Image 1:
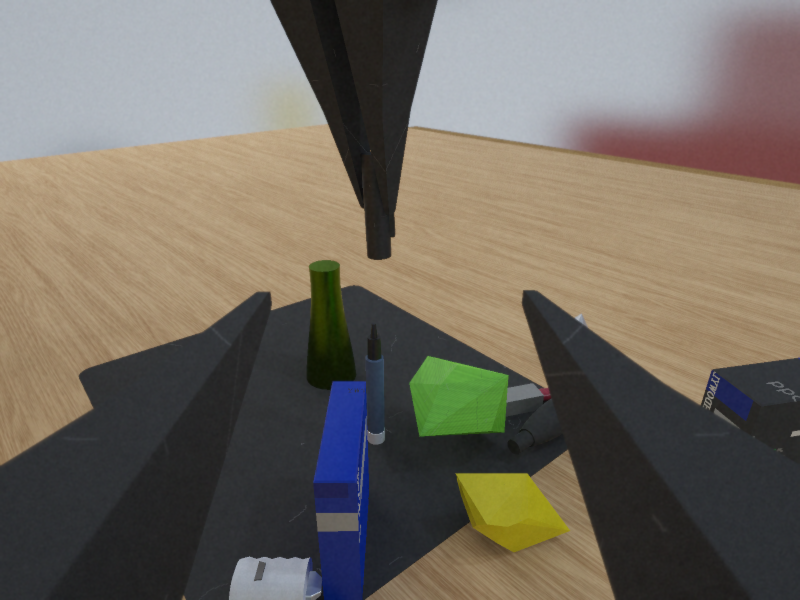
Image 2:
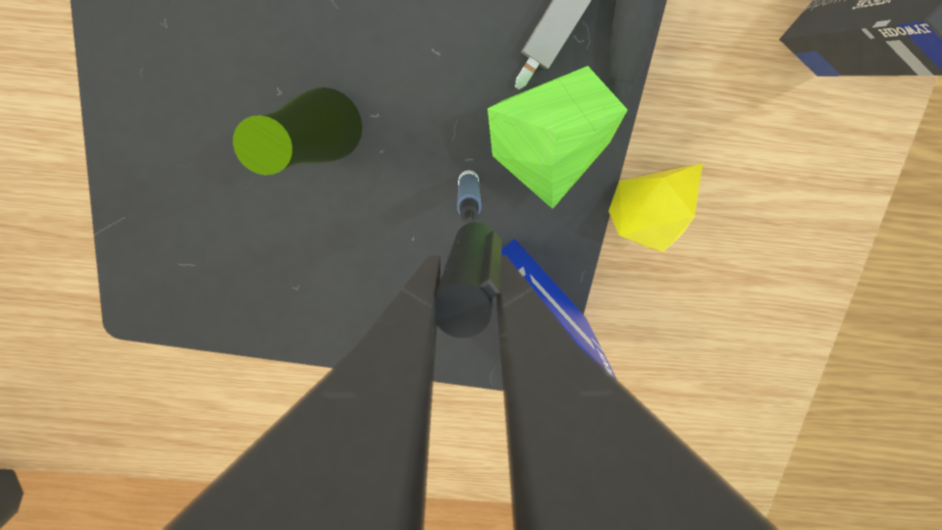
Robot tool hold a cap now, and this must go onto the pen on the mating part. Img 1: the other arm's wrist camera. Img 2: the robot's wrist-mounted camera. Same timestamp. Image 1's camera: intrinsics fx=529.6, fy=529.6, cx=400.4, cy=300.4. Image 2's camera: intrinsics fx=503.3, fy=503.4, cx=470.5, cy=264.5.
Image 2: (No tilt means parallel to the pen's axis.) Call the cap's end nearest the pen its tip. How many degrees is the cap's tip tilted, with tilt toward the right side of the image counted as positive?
4°
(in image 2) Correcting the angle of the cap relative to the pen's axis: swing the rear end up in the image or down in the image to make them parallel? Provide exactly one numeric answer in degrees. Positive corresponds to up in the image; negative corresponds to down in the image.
-1
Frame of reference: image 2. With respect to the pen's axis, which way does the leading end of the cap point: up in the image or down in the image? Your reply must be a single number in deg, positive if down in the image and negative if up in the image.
+1
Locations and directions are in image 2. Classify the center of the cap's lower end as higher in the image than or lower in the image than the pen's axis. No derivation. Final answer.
higher
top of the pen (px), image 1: x=373, y=323
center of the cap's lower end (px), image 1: x=379, y=256
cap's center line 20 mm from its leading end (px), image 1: x=377, y=217
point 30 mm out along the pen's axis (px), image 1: x=372, y=271
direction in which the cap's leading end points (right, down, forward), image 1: [0.04, 0.92, 0.38]
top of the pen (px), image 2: x=469, y=220
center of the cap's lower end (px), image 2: x=475, y=241
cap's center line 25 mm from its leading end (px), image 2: x=469, y=269
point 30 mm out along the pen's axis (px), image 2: x=470, y=245
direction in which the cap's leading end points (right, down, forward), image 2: [0.07, -0.33, 0.94]
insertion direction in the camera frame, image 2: [-0.01, -0.35, 0.94]
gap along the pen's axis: 37.5 mm
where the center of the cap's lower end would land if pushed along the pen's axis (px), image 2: x=473, y=210
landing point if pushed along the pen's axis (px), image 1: x=380, y=322
